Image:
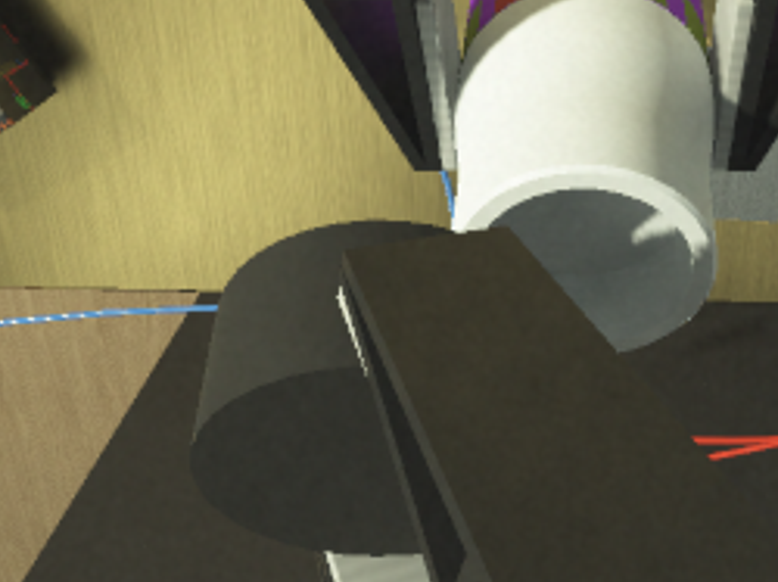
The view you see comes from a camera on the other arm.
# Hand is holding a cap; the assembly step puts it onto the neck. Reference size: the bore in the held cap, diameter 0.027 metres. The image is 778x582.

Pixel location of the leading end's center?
[390, 332]

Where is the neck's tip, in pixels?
[583, 272]

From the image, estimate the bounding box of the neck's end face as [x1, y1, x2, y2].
[453, 173, 712, 355]

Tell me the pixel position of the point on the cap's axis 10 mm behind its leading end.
[385, 425]

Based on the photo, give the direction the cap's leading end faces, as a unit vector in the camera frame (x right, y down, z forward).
[-0.08, -0.76, 0.64]

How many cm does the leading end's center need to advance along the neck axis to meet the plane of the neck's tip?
0.8 cm

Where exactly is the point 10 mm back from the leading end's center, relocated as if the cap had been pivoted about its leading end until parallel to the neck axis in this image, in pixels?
[374, 421]

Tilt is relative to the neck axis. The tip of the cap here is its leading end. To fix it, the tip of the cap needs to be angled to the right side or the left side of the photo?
It needs to be angled to the right side.

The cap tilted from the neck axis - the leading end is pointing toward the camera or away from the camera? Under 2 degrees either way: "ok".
Toward

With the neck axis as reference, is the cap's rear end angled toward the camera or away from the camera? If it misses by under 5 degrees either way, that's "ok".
ok
